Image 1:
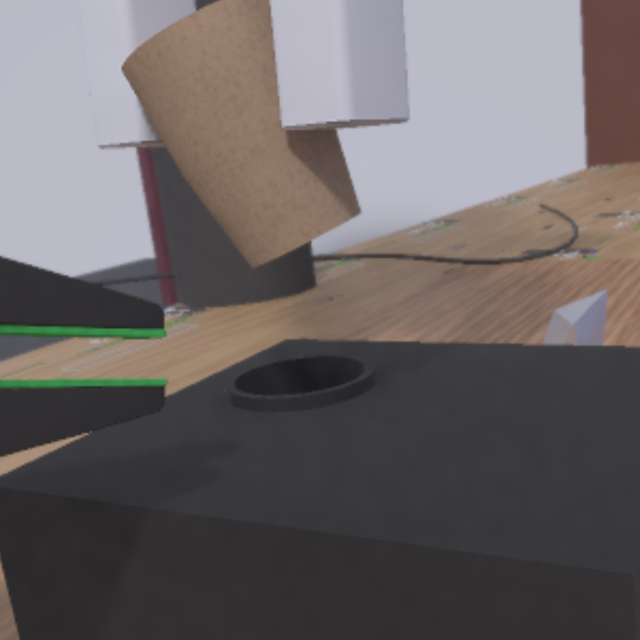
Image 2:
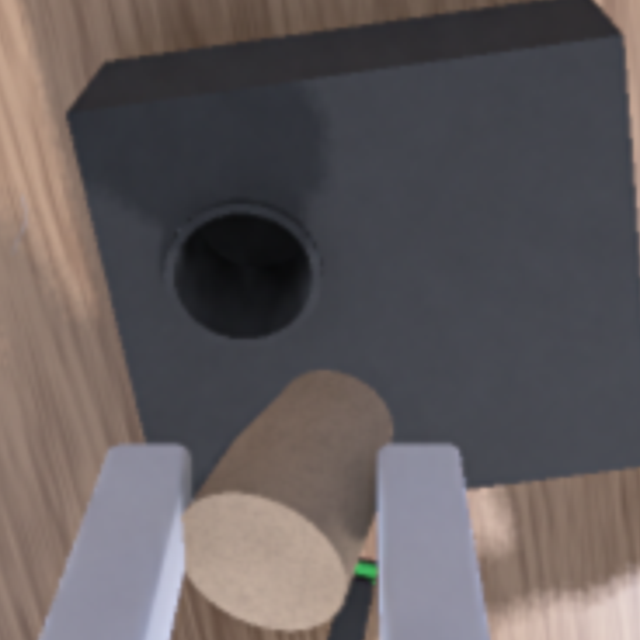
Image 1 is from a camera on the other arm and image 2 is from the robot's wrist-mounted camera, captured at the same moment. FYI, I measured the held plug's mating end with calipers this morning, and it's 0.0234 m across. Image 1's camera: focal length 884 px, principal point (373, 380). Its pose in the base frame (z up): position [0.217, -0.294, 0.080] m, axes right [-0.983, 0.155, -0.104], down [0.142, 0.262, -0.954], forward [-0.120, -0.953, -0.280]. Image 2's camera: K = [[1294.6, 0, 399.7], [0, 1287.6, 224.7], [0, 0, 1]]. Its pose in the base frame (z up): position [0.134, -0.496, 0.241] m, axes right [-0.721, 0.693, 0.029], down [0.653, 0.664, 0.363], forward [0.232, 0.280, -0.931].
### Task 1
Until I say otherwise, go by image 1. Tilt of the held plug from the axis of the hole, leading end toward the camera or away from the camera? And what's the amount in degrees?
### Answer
Toward, 5°

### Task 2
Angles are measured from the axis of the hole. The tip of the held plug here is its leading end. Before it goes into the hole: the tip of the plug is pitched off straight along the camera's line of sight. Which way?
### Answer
Toward the lens

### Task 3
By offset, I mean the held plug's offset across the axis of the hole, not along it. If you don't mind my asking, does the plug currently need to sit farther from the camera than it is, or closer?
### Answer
farther

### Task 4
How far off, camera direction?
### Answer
20.3 mm too close to the camera.

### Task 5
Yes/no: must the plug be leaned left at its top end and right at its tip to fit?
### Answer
no

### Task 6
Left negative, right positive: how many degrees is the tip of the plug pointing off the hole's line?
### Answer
20°
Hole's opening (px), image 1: (300, 374)
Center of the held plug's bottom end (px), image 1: (306, 240)
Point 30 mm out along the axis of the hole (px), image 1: (277, 204)
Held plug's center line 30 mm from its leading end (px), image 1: (209, 48)
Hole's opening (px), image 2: (243, 277)
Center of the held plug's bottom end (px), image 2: (337, 417)
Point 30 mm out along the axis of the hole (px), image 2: (226, 357)
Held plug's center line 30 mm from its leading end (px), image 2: (265, 552)
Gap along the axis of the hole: 25.9 mm
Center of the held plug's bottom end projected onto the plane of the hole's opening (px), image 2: (339, 343)
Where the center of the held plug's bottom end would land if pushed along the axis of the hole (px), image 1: (327, 405)
